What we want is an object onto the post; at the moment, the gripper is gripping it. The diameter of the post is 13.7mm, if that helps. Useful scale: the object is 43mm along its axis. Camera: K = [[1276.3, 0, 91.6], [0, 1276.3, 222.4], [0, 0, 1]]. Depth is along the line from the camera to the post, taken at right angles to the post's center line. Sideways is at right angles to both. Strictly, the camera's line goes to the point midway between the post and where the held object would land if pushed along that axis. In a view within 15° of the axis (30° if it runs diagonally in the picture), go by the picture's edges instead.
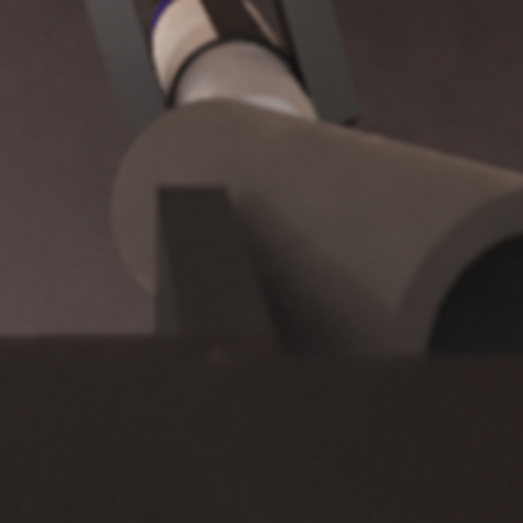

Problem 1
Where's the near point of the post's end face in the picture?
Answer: [239, 99]
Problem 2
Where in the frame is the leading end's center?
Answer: [209, 202]
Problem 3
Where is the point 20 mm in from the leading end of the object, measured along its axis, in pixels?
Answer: [322, 253]
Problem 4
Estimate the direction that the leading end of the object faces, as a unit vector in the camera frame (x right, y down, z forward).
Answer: [-0.35, -0.21, 0.91]
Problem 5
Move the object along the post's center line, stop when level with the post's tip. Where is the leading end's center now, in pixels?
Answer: [198, 164]
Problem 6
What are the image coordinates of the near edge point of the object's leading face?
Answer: [174, 106]
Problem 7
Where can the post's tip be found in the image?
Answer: [256, 148]
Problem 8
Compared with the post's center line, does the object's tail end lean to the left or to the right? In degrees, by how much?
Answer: right, 21.1°
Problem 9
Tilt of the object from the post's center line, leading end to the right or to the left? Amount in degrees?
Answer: left, 21.1°
